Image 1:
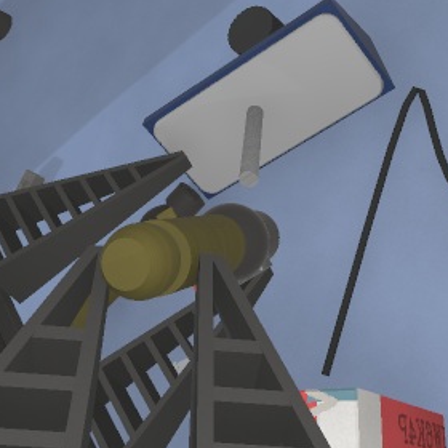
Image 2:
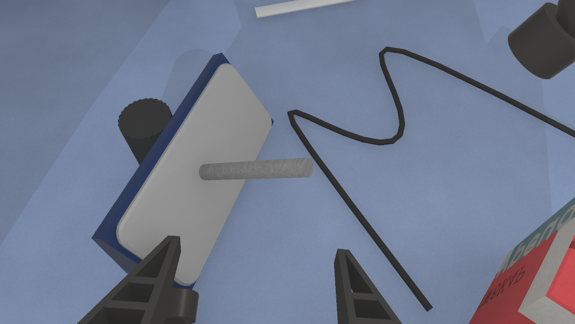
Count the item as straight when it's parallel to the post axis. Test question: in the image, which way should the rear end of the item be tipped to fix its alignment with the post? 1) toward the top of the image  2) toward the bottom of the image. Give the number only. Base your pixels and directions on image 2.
2

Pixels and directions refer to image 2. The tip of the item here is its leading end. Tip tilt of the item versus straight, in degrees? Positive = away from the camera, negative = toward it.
+20°

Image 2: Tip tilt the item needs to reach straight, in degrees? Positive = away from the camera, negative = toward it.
-20°

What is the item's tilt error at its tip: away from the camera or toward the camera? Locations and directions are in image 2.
The tip is off by 20° away from the camera.

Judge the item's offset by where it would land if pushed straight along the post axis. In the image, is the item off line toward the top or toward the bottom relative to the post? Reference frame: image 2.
Toward the top

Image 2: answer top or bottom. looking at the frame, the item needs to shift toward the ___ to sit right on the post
bottom
